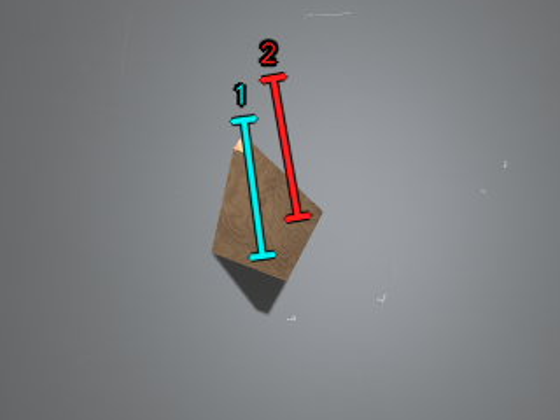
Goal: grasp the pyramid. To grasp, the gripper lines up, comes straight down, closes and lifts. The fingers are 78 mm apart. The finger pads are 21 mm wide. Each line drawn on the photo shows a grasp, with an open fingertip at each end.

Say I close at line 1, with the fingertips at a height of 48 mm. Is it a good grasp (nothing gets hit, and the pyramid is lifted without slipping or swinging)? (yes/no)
yes
